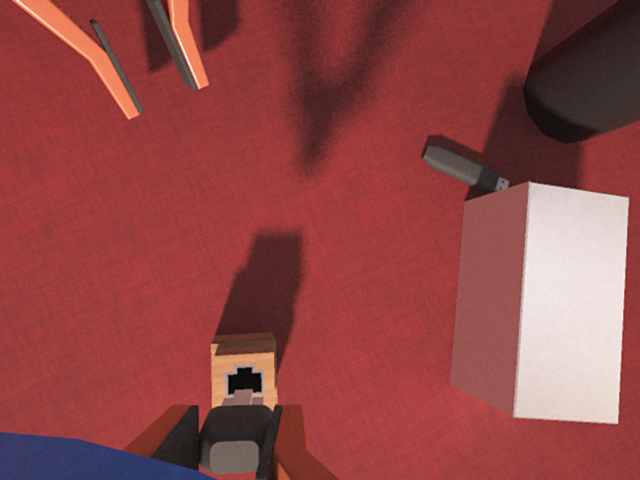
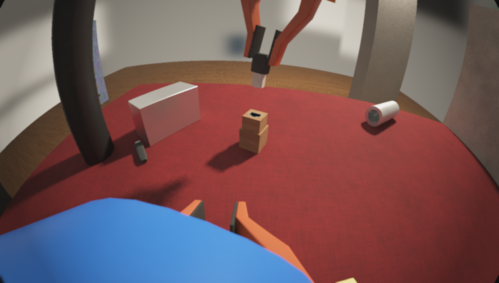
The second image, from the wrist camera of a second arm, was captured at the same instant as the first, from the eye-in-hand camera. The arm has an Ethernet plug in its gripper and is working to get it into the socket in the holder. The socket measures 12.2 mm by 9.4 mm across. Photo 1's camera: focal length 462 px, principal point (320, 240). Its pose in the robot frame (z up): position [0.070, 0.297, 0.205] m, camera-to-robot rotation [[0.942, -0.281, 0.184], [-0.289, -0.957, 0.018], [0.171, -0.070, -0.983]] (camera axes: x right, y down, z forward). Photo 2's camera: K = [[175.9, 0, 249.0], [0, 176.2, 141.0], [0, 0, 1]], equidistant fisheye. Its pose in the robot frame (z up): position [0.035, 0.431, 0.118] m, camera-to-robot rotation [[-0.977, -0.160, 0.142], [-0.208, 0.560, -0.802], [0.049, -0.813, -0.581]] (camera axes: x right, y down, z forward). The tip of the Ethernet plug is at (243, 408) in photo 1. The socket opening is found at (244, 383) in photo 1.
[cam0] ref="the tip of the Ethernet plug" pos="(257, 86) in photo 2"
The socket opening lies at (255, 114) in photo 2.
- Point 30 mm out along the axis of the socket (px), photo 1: (246, 406)
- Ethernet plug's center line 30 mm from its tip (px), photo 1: (235, 449)
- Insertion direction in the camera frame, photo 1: [-0.17, 0.07, 0.98]
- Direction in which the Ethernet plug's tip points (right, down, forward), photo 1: [-0.10, 0.04, 0.99]
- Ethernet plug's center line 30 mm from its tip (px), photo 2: (262, 57)
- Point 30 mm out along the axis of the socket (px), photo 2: (257, 88)
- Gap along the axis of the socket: 33 mm
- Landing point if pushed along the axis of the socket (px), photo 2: (255, 114)
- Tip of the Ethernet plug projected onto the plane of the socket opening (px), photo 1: (243, 382)
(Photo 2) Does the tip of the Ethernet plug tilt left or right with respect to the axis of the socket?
Left
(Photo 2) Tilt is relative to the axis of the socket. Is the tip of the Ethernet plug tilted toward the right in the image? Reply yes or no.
no
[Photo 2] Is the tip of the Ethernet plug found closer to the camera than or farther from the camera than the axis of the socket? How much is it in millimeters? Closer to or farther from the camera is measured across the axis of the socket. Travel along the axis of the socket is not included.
Closer, 1 mm
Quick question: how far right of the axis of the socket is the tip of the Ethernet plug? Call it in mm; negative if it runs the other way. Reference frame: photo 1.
-1
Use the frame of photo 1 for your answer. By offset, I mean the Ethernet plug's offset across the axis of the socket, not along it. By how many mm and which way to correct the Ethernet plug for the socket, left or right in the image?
1 mm right
